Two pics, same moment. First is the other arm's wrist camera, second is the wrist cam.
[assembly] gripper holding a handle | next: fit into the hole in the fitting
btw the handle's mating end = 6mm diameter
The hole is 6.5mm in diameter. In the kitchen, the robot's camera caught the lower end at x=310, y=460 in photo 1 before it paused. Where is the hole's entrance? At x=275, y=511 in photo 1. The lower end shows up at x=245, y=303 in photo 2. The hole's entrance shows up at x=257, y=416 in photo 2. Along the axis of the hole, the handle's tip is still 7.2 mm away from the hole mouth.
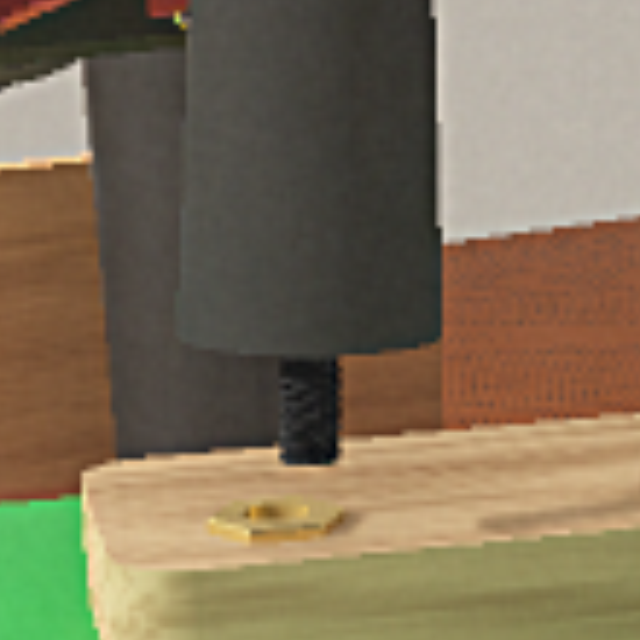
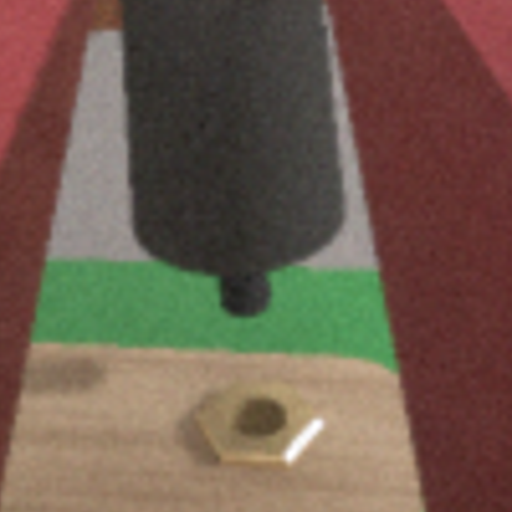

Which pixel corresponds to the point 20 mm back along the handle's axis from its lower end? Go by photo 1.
x=310, y=241

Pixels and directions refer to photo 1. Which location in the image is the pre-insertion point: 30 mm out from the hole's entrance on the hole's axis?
x=259, y=200

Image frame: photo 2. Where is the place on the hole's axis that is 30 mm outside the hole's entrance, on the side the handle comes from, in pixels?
x=253, y=166

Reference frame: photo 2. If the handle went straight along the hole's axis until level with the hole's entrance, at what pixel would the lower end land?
x=246, y=357

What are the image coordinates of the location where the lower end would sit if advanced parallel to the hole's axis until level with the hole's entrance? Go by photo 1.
x=313, y=535

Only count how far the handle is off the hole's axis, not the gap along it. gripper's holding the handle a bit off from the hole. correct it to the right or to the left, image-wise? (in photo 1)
to the left

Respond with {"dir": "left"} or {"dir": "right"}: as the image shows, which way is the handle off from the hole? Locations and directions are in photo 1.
{"dir": "right"}

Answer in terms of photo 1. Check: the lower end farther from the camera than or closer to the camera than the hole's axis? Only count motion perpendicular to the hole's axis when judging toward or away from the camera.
Closer

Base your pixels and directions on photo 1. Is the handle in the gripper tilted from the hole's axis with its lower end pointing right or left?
Left
